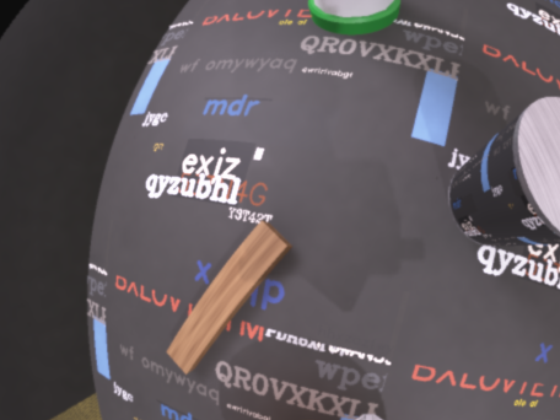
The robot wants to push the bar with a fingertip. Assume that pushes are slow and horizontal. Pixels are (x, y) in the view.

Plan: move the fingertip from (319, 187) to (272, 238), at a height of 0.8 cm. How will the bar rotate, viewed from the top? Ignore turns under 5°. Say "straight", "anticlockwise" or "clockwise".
straight
